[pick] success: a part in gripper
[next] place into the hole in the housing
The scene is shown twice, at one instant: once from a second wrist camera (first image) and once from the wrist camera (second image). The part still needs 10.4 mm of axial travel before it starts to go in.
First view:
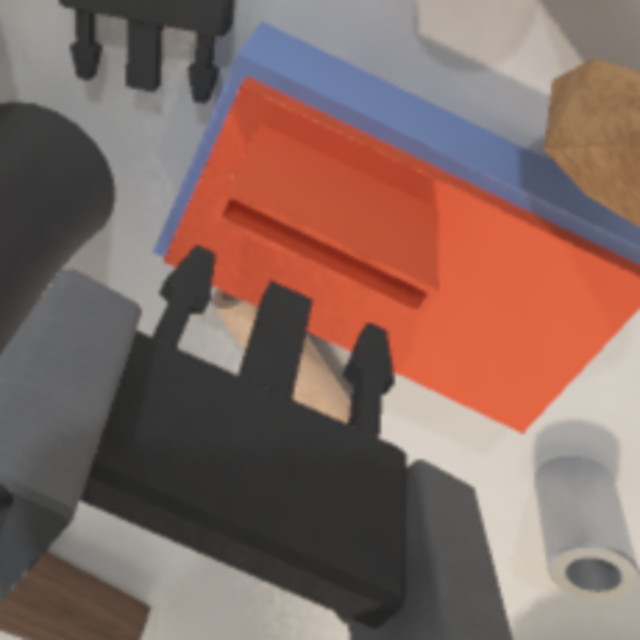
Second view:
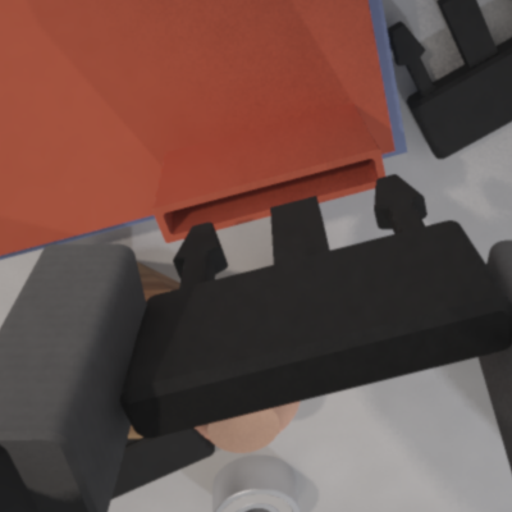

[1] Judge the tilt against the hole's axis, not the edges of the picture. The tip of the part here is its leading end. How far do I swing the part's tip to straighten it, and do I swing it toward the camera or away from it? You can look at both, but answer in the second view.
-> 3°, toward the camera
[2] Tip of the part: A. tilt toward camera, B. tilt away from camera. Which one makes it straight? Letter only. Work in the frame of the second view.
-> A
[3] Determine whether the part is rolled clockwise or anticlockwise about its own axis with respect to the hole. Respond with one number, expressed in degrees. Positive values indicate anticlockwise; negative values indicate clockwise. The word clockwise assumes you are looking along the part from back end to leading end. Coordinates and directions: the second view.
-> 0
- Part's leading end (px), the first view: (287, 295)
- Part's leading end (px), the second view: (296, 211)
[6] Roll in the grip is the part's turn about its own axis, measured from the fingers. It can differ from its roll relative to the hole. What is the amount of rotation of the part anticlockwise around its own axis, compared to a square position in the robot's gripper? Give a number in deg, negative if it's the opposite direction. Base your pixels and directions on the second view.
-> +13
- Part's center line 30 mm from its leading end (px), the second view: (314, 334)
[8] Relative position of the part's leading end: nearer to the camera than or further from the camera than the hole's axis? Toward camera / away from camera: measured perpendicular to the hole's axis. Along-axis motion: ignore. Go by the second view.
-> Nearer
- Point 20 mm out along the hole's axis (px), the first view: (303, 345)
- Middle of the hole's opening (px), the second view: (271, 197)
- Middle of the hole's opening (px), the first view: (324, 254)
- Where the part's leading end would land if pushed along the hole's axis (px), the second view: (290, 181)
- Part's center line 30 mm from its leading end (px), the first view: (238, 488)
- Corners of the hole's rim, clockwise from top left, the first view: (230, 197), (429, 292), (416, 310), (221, 217)
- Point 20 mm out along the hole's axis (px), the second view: (280, 262)
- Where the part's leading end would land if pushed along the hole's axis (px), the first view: (299, 252)
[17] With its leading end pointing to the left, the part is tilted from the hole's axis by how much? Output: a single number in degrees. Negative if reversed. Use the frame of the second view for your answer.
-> -2
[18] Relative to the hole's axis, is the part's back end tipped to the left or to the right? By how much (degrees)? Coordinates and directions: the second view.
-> Left, 2°
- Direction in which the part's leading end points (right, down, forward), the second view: [-0.08, -0.41, 0.91]
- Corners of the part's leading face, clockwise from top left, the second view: (189, 226), (398, 172), (402, 196), (197, 249)
